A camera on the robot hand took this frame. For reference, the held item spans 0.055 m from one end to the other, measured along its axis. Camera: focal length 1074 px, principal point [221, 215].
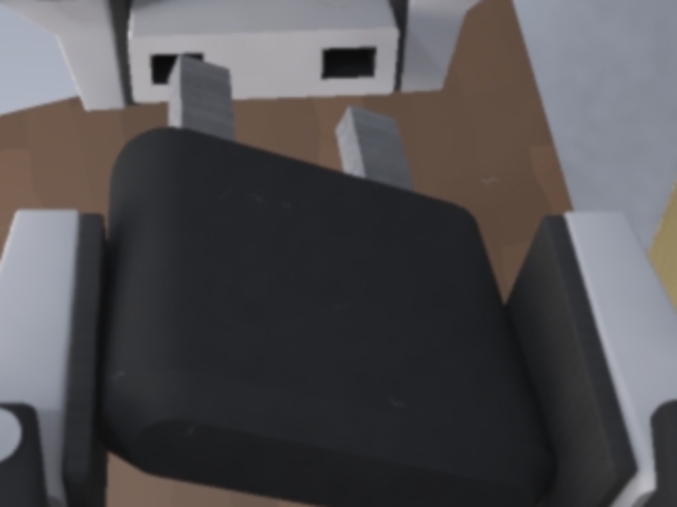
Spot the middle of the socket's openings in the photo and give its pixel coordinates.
[263, 66]

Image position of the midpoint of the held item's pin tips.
[283, 97]

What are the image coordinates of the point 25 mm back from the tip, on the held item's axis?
[304, 237]

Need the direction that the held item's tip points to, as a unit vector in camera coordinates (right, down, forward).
[-0.04, -0.67, 0.75]

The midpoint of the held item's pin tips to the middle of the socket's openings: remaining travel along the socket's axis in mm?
9.1 mm

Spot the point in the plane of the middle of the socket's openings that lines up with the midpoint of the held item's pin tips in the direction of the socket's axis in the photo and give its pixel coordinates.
[279, 58]

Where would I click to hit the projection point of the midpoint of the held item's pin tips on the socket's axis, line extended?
[266, 105]

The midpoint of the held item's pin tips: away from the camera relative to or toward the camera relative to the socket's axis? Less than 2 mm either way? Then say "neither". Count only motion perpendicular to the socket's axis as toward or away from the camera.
neither

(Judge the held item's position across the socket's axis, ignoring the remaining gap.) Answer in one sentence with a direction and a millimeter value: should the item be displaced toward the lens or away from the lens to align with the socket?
It should be displaced 0.9 mm away from the lens.

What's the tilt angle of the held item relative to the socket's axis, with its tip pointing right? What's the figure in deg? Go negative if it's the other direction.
-1

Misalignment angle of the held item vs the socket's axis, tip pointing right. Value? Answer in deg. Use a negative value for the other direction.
-1

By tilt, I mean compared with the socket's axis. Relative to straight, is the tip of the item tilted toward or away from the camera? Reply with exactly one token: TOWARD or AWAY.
TOWARD

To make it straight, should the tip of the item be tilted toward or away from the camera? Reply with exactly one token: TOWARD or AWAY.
AWAY

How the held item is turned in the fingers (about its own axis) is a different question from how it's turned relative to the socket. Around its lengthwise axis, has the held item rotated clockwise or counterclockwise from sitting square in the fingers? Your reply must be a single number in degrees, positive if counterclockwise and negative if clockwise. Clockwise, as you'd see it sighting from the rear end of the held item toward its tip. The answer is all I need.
-19

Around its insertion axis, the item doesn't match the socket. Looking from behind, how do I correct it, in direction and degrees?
Counter-clockwise by 23°

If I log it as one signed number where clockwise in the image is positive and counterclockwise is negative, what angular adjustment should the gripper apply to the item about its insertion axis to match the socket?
-23°
